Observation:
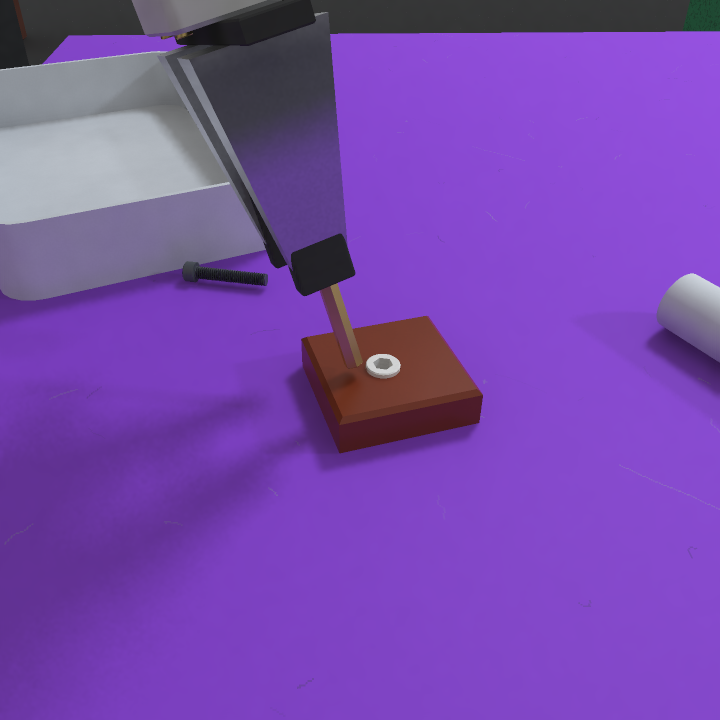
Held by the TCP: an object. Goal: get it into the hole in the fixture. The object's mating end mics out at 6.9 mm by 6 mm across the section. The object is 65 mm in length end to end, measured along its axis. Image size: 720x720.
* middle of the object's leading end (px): [354, 364]
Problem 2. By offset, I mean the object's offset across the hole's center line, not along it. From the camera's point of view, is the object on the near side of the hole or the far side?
The near side.
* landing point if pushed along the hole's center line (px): [354, 369]
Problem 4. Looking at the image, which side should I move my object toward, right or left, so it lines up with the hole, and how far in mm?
Right, 10.4 mm
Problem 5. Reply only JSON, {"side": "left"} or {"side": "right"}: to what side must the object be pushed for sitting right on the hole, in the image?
{"side": "right"}
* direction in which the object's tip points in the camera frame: [0.28, 0.84, 0.46]
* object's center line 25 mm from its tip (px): [333, 303]
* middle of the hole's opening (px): [383, 363]
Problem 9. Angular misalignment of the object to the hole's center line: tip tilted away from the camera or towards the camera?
towards
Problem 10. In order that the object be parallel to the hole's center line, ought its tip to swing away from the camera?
yes
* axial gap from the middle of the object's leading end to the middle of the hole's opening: 2.3 mm
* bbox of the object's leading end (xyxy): [346, 360, 361, 368]
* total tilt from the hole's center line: 19°
